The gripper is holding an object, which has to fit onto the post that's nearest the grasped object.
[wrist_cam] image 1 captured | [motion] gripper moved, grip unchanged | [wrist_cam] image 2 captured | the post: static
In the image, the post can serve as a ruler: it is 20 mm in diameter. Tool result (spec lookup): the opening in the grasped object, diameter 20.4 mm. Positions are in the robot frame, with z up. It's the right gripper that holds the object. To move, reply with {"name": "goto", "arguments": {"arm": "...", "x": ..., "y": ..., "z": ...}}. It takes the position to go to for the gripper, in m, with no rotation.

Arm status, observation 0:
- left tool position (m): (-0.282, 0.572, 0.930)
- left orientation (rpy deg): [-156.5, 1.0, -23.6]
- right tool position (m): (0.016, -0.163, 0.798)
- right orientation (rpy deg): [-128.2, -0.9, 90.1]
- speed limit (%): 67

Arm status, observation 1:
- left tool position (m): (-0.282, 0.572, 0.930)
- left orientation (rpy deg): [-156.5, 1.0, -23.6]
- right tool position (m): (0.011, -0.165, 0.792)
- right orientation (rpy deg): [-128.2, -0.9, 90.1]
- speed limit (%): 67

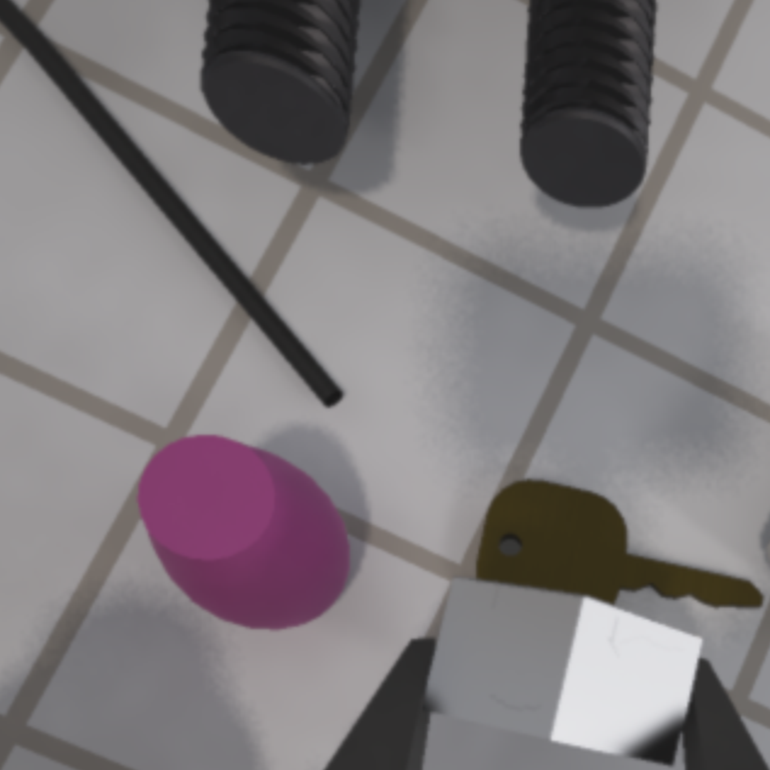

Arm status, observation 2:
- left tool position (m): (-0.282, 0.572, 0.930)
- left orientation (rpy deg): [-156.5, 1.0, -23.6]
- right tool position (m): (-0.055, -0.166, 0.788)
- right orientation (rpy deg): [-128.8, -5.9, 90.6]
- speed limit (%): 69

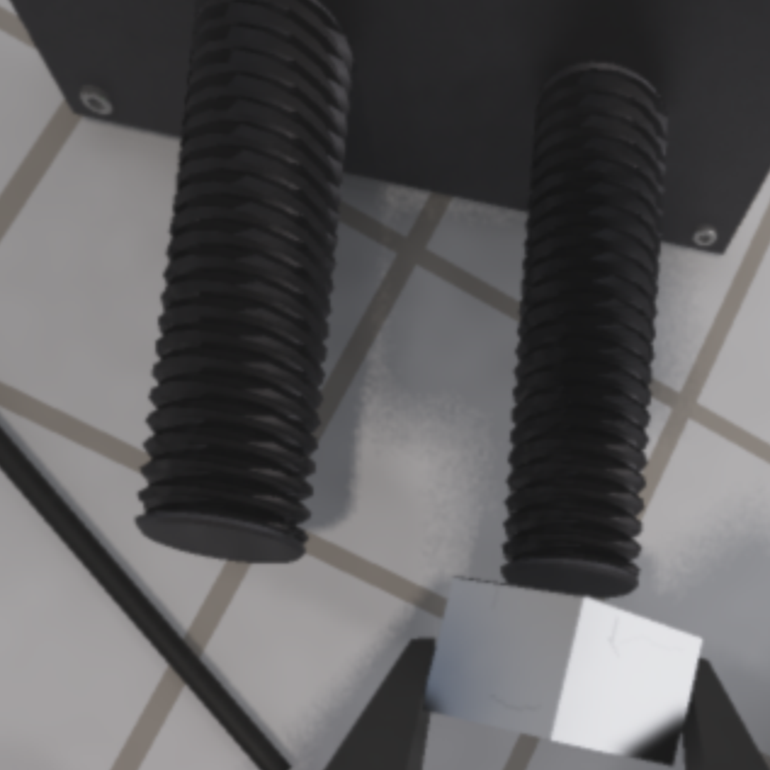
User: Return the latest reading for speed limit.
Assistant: 69%
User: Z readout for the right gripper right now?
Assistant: 0.788
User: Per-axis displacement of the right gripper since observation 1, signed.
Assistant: (-0.066, -0.001, -0.004)
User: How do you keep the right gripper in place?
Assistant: {"name": "goto", "arguments": {"arm": "right", "x": -0.055, "y": -0.166, "z": 0.788}}
